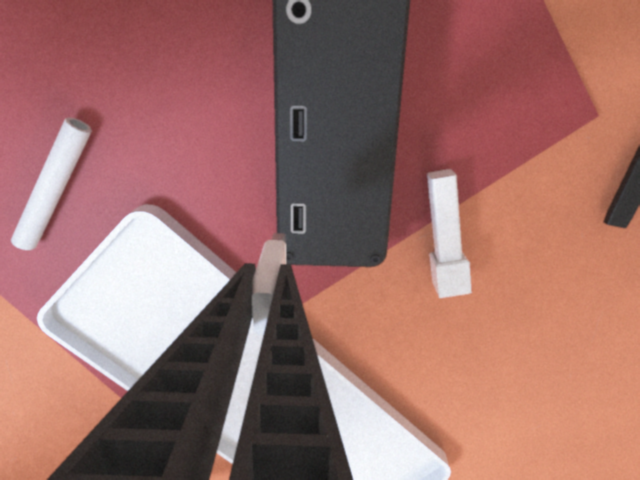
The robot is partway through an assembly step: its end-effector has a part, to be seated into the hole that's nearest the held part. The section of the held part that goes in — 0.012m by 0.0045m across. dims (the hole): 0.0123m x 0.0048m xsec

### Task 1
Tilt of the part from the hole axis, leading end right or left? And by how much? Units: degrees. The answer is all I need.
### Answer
0°
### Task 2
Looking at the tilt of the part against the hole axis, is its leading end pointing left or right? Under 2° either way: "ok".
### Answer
ok
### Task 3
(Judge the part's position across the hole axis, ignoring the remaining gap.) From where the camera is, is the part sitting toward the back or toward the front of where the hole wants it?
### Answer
front
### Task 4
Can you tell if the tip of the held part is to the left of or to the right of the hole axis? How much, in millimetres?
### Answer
left, 5.0 mm
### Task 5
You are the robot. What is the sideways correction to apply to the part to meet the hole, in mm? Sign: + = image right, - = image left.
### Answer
+5.0 mm
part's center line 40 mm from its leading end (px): [264, 306]
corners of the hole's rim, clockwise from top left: [292, 205], [303, 205], [303, 231], [292, 231]
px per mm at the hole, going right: 2.2
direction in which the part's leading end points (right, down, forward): [0.02, -0.40, 0.92]
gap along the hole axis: 36.8 mm
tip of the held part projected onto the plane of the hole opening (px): [287, 213]
